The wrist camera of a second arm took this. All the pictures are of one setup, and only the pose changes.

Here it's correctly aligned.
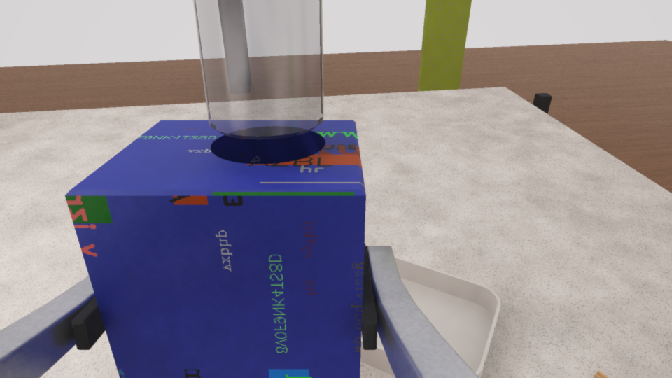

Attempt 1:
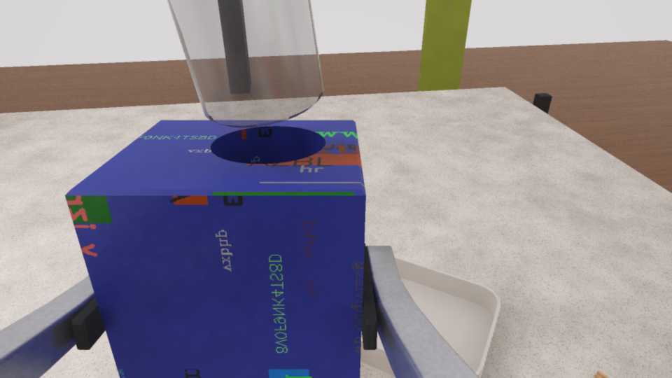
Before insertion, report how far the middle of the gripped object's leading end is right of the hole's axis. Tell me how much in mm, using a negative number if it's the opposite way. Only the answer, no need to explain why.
-0.2

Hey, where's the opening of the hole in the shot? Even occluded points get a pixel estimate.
(269, 142)

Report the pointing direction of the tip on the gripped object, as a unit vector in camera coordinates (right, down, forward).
[0.12, 0.81, 0.57]

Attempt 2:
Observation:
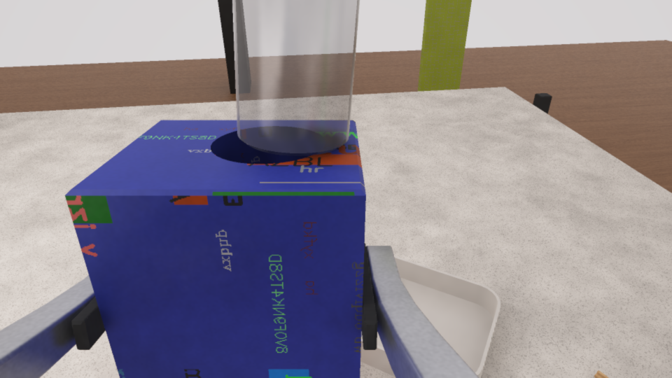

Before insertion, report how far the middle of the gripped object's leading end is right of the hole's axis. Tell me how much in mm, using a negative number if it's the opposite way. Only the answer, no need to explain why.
5.3

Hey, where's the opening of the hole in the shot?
(269, 142)

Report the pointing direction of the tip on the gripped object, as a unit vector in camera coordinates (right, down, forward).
[-0.06, 0.90, 0.43]

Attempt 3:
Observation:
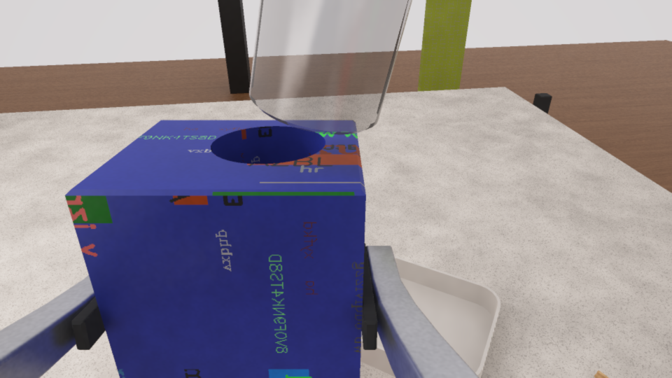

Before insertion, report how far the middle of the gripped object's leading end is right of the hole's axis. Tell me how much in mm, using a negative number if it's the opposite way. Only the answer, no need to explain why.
9.0

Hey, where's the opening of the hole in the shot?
(269, 142)

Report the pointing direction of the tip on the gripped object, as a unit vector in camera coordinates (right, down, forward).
[-0.21, 0.84, 0.50]
